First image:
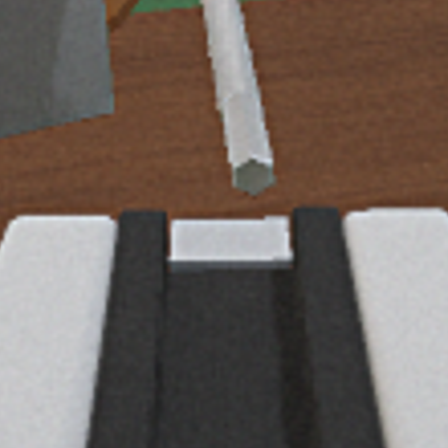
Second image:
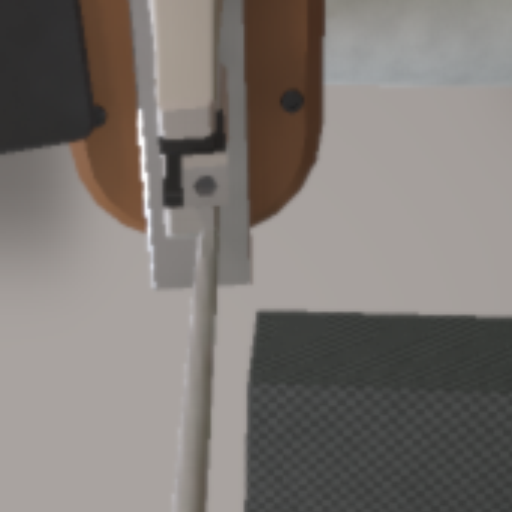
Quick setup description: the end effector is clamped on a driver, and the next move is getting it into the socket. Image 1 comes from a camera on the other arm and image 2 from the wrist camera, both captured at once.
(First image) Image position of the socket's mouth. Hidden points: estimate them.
(230, 276)

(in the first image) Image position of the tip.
(253, 176)

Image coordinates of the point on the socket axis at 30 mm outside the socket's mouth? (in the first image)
(226, 81)

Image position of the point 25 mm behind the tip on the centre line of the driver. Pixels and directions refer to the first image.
(226, 34)

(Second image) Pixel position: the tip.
(208, 236)

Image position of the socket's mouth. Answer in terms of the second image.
(205, 186)

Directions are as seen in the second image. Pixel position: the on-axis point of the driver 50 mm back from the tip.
(194, 436)

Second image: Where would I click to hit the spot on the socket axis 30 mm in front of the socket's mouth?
(209, 284)

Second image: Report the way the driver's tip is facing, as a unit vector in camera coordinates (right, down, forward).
[0.11, -0.53, 0.84]

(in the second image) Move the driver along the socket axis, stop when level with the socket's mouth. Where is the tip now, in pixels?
(207, 196)

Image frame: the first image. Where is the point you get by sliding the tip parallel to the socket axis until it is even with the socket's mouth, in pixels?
(260, 278)

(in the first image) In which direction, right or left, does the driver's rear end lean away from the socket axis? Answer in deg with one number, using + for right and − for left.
-3

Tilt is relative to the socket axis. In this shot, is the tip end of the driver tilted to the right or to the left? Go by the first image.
It's tilted to the right.

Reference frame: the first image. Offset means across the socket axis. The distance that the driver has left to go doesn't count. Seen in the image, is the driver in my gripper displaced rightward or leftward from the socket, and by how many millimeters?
Rightward, 2 mm

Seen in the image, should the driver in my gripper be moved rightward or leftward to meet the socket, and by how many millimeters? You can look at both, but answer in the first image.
Leftward, 2 mm

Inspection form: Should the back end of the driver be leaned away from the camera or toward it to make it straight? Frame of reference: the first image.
The back end should be leaned 2° away from the camera.

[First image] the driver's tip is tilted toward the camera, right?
no

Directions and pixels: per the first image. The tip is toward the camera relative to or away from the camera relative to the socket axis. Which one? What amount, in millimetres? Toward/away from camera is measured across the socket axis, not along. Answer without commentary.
0 mm

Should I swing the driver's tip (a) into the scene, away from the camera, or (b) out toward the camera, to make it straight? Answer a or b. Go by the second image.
b
